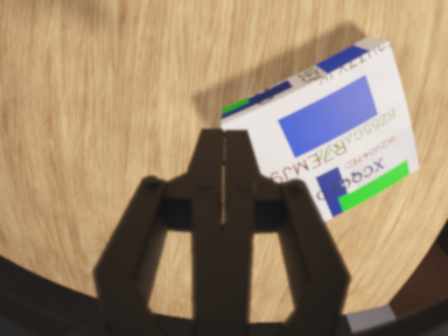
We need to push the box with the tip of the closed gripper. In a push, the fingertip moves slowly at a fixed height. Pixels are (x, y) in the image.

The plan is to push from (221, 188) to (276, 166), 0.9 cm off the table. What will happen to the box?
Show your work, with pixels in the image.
In the image, it goes mostly right.
The center of mass is at (330, 145). Projected to the push's height, it's at (327, 141).
The push's line passes through the center of mass.
Pushing right, through the center of mass, slides it with almost no turn.
Answer: It slides along with almost no turn.
